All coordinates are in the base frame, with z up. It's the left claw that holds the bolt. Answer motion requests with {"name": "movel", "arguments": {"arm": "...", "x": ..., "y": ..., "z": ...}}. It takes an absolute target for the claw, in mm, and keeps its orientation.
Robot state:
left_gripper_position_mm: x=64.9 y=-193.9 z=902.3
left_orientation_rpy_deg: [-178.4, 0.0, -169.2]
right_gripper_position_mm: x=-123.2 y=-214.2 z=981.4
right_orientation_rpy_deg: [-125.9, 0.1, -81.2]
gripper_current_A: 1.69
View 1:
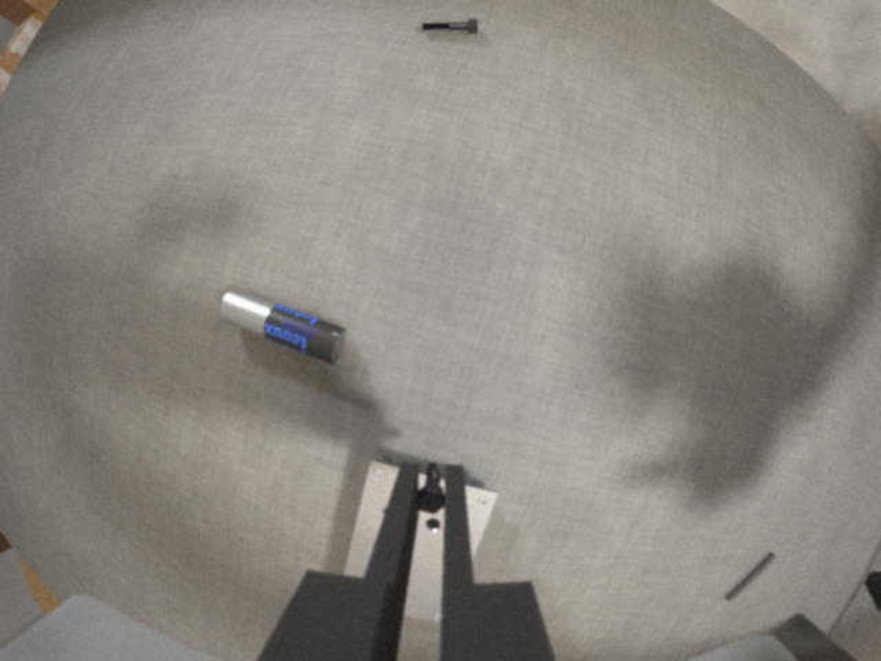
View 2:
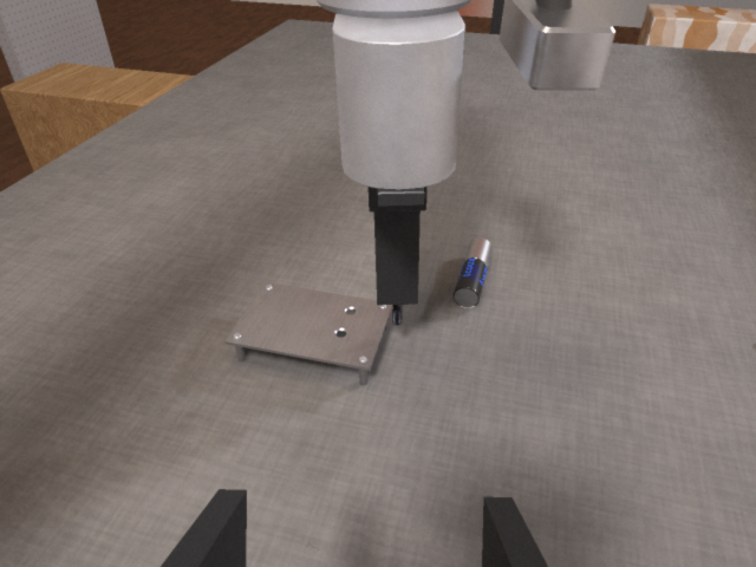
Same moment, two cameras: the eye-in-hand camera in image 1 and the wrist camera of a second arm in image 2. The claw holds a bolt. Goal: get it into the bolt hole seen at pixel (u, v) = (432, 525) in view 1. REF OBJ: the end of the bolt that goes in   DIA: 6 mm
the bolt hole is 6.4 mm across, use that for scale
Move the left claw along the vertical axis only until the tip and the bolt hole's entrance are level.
{"name": "movel", "arguments": {"arm": "left", "x": 64.9, "y": -193.9, "z": 893.3}}
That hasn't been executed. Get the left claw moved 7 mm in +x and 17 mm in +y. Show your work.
Now at x=64.9 y=-193.9 z=902.3
Move by x=7.0 y=17.0 z=0.0
x: 64.9 + 7.0 = 71.9
y: -193.9 + 17.0 = -176.9
z: 902.3 + 0.0 = 902.3
So: {"name": "movel", "arguments": {"arm": "left", "x": 71.9, "y": -176.9, "z": 902.3}}
